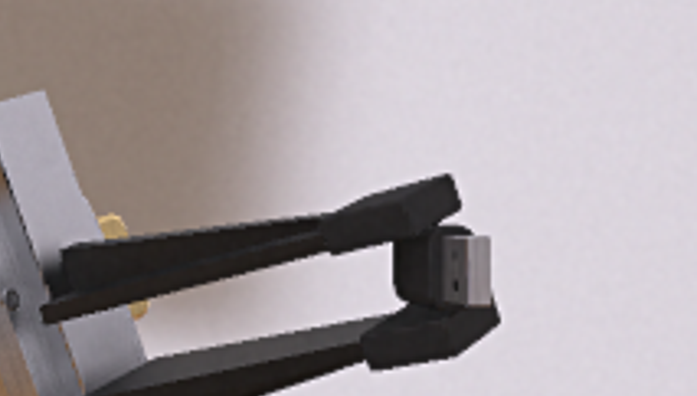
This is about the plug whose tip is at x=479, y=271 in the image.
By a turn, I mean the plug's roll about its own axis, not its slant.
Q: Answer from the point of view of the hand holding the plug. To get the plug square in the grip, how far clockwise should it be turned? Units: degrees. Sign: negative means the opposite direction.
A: 19
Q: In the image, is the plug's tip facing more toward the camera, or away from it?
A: toward
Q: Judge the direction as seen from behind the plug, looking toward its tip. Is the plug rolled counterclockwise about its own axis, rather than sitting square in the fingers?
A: yes
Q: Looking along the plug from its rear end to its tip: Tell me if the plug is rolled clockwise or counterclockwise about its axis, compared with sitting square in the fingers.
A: counterclockwise
